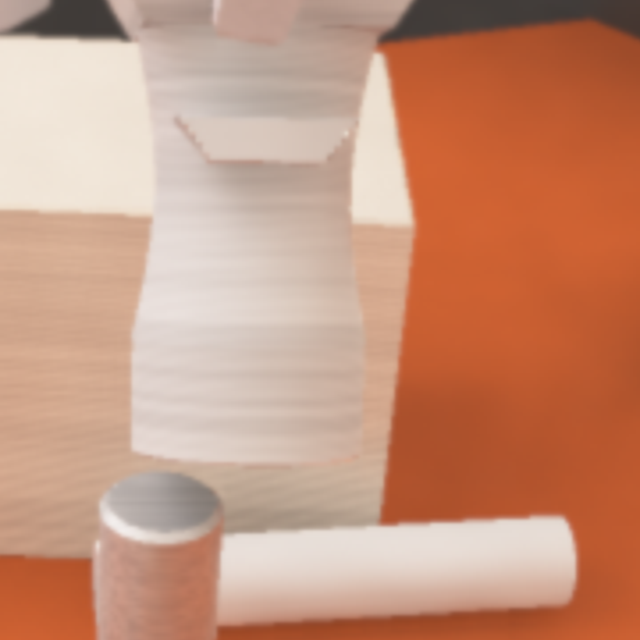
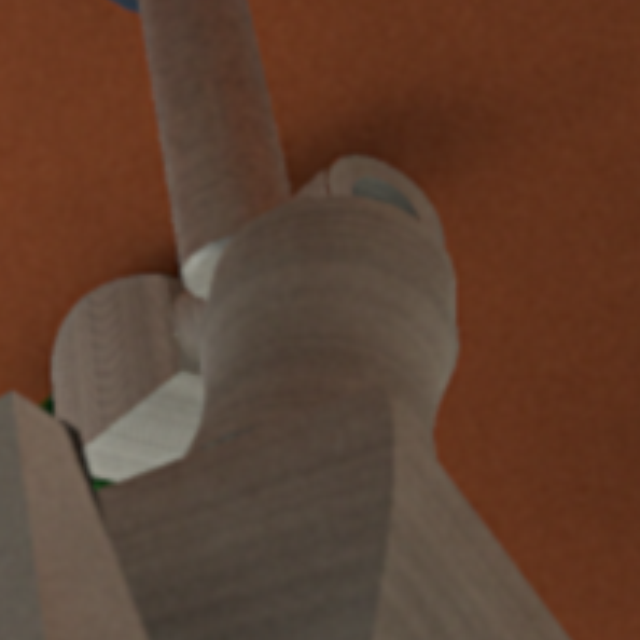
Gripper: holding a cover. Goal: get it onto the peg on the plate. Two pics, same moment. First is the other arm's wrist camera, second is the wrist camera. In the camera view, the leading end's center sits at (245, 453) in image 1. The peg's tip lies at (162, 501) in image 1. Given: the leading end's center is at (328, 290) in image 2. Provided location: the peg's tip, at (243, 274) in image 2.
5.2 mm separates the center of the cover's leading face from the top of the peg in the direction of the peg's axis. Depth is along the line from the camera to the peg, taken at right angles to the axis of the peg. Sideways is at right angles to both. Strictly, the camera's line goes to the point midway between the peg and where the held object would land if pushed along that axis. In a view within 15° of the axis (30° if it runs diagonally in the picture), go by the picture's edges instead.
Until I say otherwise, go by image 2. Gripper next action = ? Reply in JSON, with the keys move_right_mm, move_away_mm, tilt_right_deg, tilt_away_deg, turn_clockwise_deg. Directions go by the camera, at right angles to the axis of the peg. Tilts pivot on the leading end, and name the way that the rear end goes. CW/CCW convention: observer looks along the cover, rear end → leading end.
{"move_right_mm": -6.5, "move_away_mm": 2.1, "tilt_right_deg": 9, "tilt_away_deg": 25, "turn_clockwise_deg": 0}
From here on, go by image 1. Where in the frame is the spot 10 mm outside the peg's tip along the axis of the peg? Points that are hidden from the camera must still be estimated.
(165, 400)
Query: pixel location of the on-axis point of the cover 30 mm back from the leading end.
(255, 82)
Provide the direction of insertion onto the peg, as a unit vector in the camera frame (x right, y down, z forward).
[-0.04, 0.80, 0.60]
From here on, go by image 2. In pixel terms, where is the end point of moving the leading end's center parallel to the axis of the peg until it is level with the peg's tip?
(317, 244)
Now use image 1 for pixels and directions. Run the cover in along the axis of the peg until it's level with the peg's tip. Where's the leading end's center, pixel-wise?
(242, 505)
